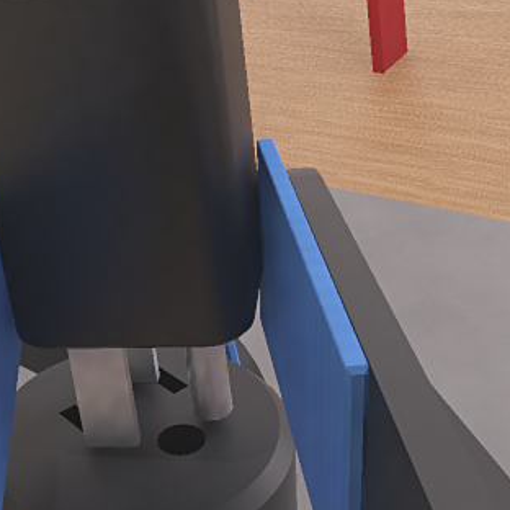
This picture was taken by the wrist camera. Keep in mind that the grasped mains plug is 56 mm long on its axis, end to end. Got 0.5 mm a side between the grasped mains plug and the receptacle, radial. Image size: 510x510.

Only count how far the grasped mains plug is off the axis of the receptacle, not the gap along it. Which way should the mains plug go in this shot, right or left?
It should go left.

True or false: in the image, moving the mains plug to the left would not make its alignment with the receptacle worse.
True

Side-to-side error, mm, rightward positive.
2.0 mm

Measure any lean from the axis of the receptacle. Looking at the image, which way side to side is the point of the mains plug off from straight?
Right

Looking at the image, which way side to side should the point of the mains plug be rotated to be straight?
Left

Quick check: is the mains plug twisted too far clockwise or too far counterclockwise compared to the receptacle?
counterclockwise

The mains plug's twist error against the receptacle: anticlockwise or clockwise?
The twist error is anticlockwise.
